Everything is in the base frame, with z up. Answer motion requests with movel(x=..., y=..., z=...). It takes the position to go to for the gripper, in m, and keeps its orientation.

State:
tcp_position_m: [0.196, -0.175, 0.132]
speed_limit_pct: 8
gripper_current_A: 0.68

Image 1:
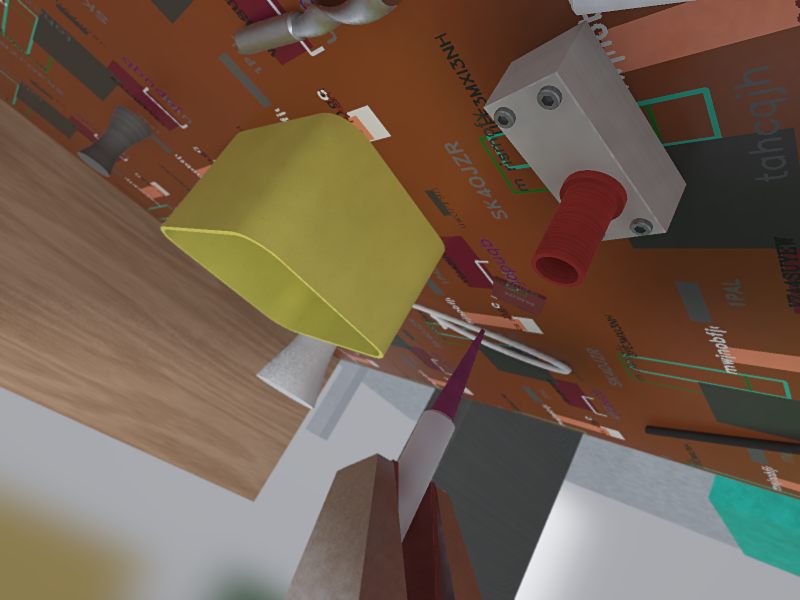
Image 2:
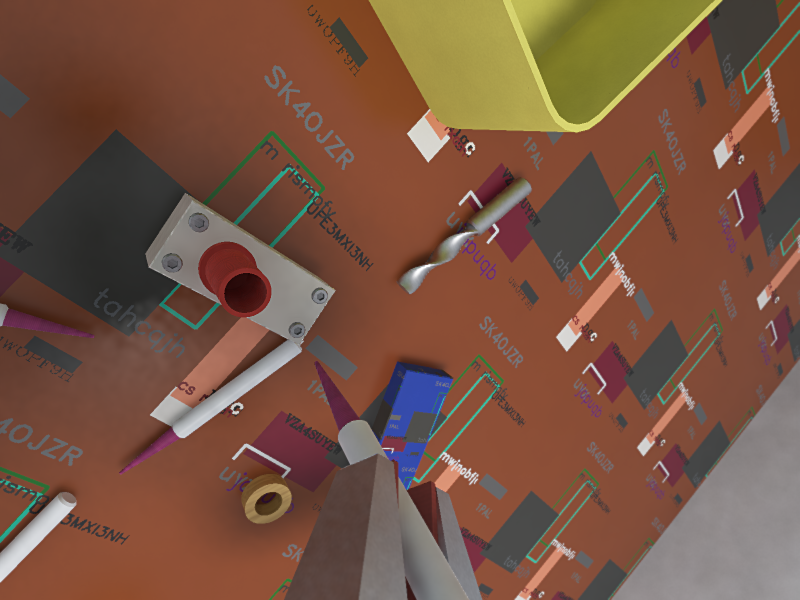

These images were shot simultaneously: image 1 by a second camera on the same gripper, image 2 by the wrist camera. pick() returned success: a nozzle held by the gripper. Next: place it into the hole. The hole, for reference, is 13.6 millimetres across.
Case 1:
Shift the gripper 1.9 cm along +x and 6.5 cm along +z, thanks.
movel(x=0.215, y=-0.175, z=0.197)
